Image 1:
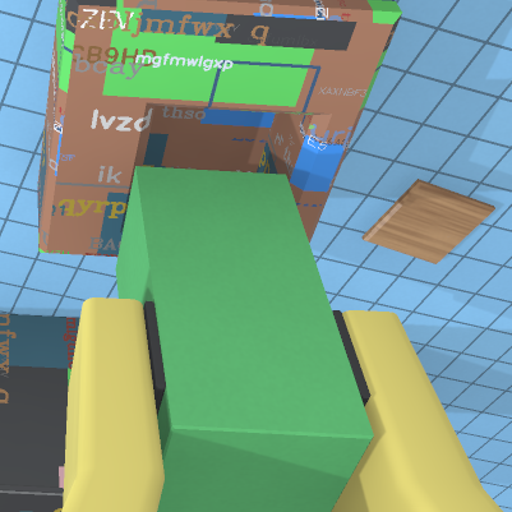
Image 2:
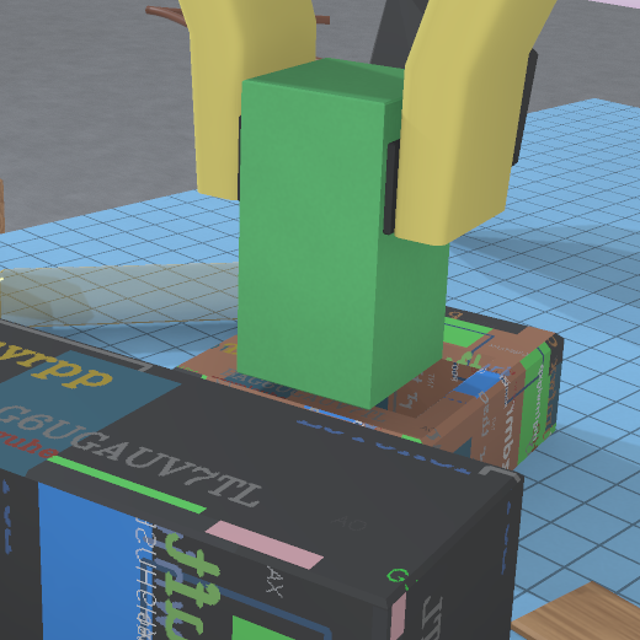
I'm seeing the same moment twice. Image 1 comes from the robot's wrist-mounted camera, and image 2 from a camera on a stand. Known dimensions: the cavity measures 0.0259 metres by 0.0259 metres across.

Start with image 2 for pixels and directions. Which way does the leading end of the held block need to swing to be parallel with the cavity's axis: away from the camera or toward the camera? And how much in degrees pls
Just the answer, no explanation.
0 deg
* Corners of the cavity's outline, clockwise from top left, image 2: (275, 371), (353, 325), (481, 358), (410, 410)
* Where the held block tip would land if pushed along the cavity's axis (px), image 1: (194, 213)
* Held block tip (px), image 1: (196, 222)
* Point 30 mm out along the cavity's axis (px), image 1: (254, 317)
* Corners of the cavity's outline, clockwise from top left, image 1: (156, 113), (316, 122), (275, 234), (132, 226)
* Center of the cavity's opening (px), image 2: (380, 365)

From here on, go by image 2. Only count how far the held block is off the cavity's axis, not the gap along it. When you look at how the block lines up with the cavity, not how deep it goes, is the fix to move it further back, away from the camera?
Yes

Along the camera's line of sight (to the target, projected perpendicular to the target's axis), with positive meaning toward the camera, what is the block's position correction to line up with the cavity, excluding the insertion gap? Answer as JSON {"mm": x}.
{"mm": -7}
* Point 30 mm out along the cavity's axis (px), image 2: (389, 198)
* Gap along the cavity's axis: 2 mm

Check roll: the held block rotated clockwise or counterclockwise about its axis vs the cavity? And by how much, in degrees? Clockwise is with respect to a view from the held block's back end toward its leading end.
0 deg

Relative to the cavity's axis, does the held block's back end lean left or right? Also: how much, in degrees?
0 deg
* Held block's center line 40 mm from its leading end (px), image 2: (351, 133)
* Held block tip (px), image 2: (341, 366)
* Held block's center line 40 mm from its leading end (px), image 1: (238, 426)
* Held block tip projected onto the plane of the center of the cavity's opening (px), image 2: (340, 378)
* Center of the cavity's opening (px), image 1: (219, 177)
